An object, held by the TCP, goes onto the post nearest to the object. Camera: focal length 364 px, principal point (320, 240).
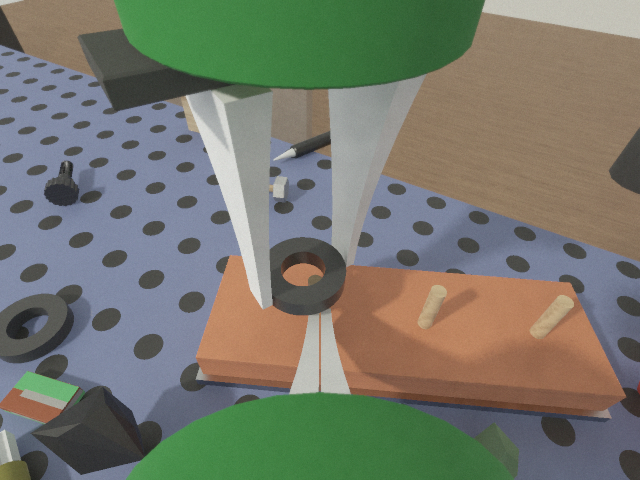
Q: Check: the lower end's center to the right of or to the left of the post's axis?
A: left
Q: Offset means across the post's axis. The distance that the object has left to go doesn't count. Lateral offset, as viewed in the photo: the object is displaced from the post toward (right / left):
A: Left
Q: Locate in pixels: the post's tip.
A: (315, 280)
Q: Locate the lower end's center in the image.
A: (303, 279)
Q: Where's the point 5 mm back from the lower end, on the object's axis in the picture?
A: (303, 272)
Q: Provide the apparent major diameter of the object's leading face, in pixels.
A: 83 px
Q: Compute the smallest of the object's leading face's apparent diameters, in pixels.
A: 67 px
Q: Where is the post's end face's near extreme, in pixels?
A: (315, 287)
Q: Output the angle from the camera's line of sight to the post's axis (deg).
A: 37°
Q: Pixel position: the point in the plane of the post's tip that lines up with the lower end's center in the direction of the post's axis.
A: (303, 280)
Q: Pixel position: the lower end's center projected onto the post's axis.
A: (315, 280)
